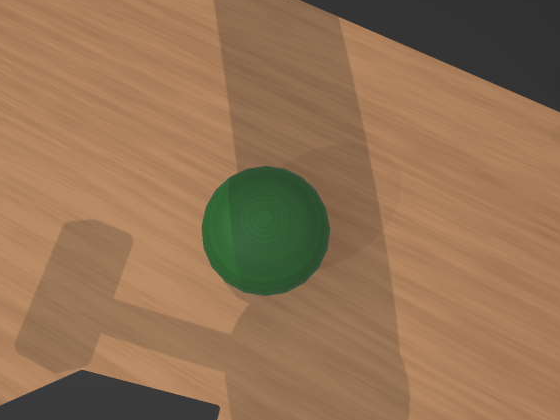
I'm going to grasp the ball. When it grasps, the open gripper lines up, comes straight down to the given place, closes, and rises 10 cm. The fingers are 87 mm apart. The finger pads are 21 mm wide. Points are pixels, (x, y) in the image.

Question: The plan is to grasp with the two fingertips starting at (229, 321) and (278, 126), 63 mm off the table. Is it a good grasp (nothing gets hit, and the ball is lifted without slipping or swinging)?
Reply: No.
